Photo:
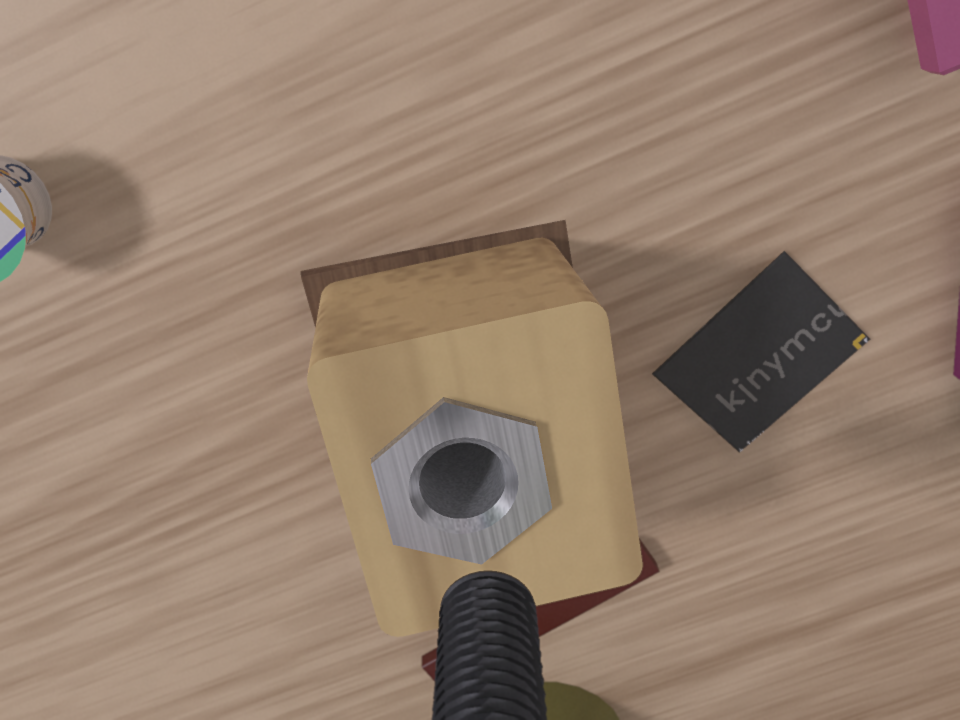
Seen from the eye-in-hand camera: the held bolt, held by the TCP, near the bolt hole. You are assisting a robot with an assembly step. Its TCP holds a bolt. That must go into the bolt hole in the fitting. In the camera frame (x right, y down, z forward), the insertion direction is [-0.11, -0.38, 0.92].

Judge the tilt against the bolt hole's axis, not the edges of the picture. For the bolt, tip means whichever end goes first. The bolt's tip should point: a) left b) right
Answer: a
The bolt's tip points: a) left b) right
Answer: b
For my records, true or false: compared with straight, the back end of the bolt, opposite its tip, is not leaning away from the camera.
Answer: True
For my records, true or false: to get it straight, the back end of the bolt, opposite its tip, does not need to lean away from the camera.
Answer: False
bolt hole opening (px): (463, 486)
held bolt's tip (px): (487, 609)
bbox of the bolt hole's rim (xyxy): [419, 447, 507, 524]
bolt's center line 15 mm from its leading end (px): (489, 699)
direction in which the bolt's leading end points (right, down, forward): [0.00, -0.37, 0.93]
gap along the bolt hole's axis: 0.029 m
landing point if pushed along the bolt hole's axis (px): (464, 487)
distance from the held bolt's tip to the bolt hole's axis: 0.000 m
